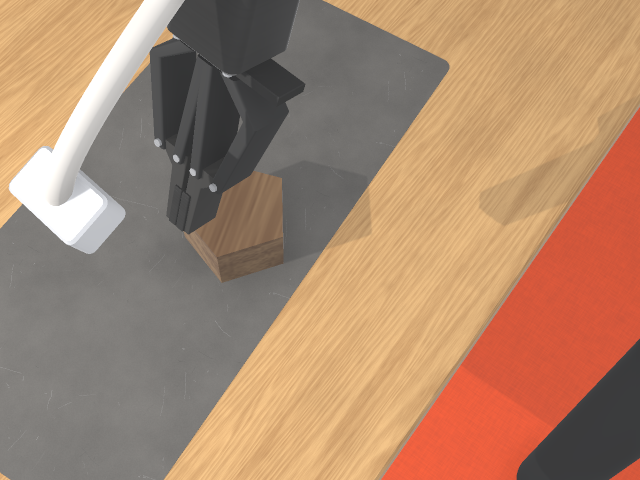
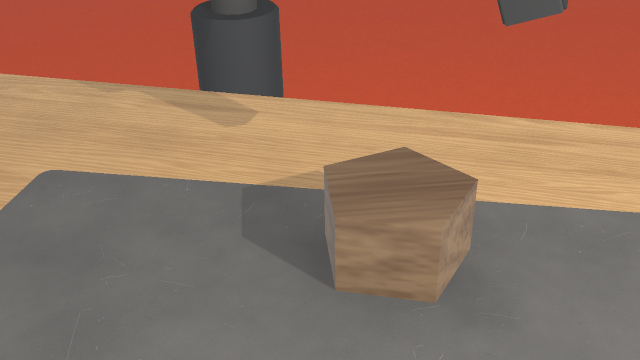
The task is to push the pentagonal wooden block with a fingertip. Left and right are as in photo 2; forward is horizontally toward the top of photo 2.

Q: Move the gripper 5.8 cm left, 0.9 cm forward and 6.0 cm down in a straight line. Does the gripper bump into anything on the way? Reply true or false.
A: false
